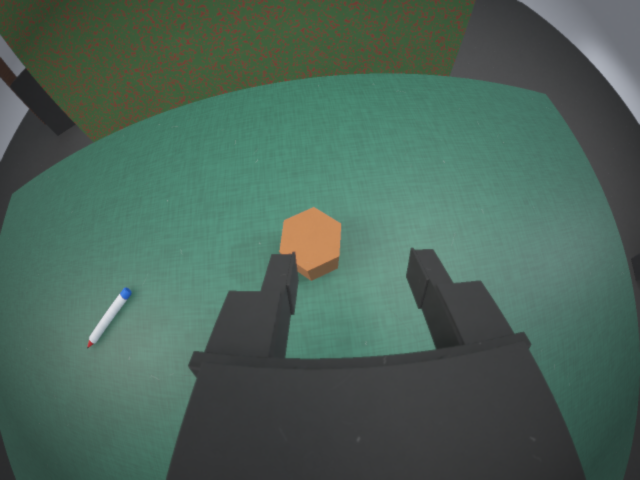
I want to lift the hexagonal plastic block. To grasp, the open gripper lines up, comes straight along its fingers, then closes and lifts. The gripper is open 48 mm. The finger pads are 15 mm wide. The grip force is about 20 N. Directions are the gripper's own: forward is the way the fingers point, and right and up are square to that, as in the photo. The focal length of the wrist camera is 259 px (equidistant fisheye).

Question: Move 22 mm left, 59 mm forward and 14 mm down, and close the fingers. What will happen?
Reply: It's held firmly, and lifts cleanly.
